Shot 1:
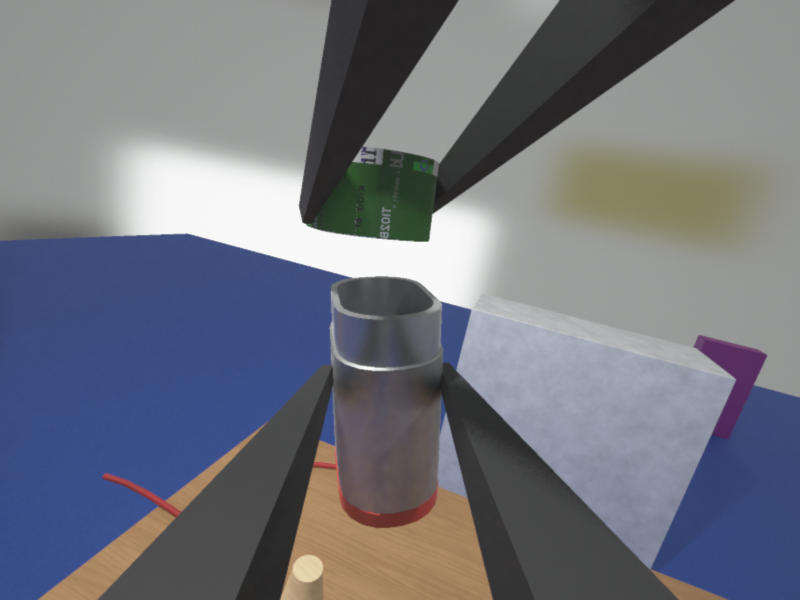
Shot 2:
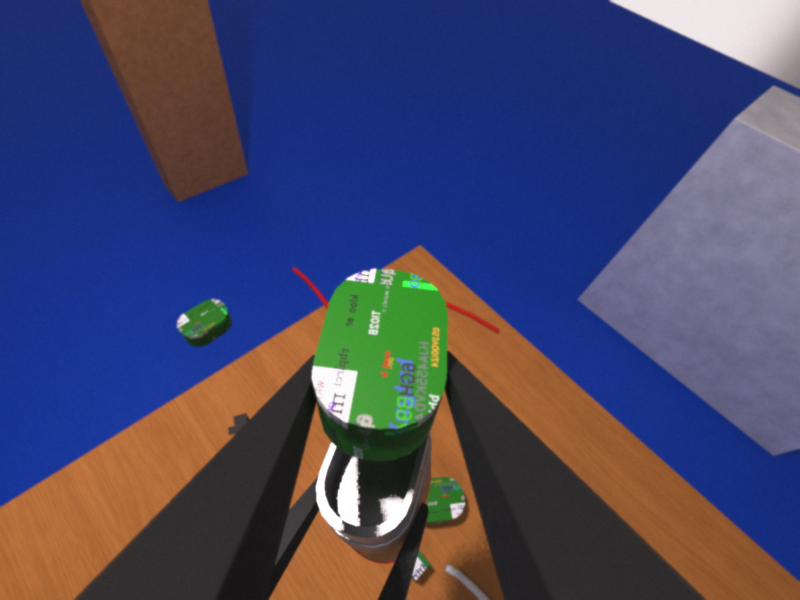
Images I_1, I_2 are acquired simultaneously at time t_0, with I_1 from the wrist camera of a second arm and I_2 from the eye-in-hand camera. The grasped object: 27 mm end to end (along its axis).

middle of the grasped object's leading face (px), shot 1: (364, 233)
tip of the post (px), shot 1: (382, 293)
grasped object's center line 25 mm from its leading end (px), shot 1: (370, 166)
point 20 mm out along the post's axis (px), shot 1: (382, 236)
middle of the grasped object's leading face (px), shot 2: (381, 378)
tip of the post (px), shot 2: (375, 454)
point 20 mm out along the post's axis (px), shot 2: (368, 435)
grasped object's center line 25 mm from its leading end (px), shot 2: (384, 340)
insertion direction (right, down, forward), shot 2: [0.05, 0.62, 0.79]
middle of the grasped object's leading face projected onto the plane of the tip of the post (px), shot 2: (385, 399)
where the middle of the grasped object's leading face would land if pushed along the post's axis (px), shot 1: (365, 279)
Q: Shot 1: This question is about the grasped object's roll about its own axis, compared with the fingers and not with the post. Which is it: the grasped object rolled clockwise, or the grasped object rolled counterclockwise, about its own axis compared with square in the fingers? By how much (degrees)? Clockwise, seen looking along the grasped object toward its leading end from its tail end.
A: clockwise, 8°
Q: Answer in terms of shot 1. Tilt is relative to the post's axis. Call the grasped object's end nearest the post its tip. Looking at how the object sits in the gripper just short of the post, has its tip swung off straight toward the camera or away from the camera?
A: Its tip has swung 4° toward the camera.
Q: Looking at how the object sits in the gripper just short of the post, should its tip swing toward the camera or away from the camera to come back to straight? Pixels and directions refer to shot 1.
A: Its tip should swing 4° away from the camera.
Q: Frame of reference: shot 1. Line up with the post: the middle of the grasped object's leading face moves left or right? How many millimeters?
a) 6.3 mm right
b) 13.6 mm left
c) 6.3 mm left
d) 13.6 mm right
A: a
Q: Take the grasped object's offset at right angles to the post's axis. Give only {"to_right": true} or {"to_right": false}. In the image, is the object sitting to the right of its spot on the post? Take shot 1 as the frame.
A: {"to_right": false}
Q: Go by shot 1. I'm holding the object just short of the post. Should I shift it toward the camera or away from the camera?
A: I should shift it toward the camera.
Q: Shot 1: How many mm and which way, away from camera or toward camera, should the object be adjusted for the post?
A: 21.2 mm toward the camera.
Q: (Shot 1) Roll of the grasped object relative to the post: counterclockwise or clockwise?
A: counterclockwise
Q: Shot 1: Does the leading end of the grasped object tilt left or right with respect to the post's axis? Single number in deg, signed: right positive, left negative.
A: -6
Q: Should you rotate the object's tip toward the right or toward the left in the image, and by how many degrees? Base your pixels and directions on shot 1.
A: Toward the right, 6°
